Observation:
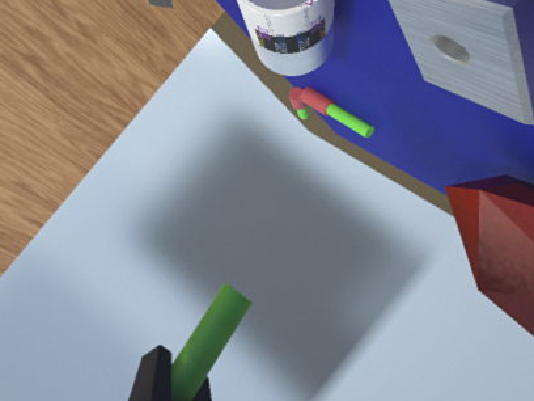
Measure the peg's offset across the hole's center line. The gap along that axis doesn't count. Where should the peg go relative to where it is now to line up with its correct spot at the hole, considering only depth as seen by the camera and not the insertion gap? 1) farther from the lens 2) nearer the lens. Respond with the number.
1
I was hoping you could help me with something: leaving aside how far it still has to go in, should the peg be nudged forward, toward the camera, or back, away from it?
back
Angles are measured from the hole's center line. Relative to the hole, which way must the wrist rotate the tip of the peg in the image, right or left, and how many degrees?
Right, 7 degrees
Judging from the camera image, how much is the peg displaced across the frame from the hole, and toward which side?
2.1 mm toward the left
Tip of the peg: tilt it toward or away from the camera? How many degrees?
Toward, 9°
